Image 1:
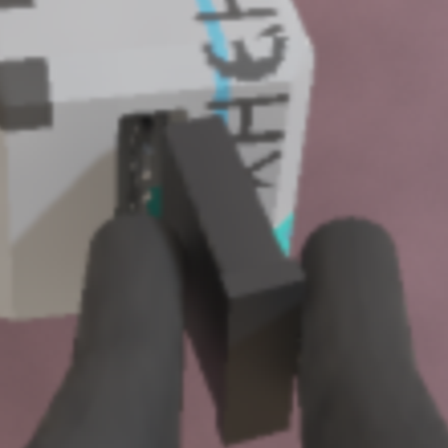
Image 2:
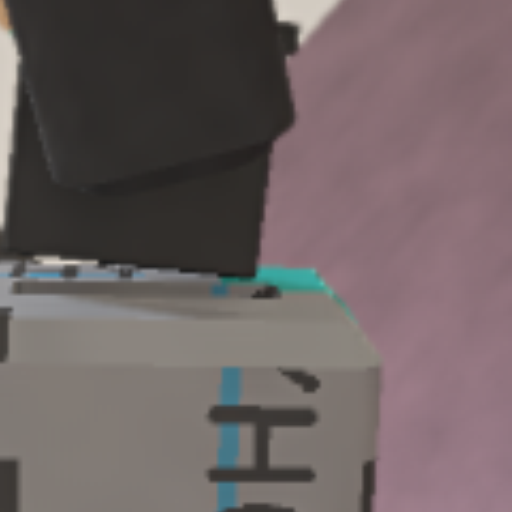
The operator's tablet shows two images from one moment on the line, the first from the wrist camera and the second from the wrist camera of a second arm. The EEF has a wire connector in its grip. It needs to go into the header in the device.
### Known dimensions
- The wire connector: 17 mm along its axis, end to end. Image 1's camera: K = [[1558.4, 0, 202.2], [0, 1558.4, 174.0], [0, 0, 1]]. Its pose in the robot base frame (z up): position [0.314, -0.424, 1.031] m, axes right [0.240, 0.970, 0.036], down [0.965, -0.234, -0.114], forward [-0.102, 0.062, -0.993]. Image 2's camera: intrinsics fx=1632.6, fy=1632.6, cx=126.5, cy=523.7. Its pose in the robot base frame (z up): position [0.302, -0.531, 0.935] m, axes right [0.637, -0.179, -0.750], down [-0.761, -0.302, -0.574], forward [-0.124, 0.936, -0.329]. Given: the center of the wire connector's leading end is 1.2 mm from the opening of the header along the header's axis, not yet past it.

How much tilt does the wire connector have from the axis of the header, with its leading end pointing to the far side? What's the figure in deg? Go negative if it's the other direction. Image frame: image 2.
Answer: -6
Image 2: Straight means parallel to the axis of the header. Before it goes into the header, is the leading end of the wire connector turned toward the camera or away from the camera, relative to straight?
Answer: toward
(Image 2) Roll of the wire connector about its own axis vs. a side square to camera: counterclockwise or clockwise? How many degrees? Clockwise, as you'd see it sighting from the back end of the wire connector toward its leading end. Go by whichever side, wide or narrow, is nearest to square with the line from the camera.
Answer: counterclockwise, 5 degrees
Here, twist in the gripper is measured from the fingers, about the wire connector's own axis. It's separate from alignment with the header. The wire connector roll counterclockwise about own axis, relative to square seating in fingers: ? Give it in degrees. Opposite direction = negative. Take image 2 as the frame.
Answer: -1
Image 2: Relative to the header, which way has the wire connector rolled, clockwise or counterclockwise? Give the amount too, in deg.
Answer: counterclockwise, 4 degrees
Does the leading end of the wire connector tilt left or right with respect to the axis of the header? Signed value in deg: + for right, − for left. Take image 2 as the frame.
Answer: -5
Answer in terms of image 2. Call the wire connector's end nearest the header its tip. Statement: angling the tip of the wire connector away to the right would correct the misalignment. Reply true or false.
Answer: true
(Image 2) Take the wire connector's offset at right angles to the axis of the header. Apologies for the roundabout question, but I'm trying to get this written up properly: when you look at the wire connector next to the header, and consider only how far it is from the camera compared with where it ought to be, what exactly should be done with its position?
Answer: Move it closer to the camera
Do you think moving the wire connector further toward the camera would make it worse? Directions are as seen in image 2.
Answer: No
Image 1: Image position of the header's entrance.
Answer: (150, 199)
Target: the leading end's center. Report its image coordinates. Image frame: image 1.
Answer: (190, 193)
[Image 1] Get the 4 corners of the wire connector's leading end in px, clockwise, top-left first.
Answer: (158, 123), (222, 109), (217, 255), (161, 269)
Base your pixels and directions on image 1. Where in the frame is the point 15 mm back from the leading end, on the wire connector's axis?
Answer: (251, 342)
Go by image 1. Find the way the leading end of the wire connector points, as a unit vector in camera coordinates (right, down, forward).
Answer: [-0.31, -0.72, 0.62]
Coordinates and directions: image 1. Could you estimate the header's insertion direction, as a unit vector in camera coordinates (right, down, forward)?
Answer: [-0.21, -0.67, 0.71]
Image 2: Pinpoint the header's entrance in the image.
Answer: (145, 289)
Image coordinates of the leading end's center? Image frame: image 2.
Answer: (127, 265)
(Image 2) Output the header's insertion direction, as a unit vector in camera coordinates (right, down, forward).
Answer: [-0.02, 0.95, 0.30]
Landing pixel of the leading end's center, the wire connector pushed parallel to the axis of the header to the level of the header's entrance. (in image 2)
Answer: (126, 281)
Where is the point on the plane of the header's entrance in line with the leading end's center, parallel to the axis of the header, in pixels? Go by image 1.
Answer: (187, 183)
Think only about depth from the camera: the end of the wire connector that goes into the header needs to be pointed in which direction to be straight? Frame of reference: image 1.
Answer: Away from the camera
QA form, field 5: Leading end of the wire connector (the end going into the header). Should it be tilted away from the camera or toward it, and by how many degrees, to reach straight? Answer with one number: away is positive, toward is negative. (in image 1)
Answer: 7°
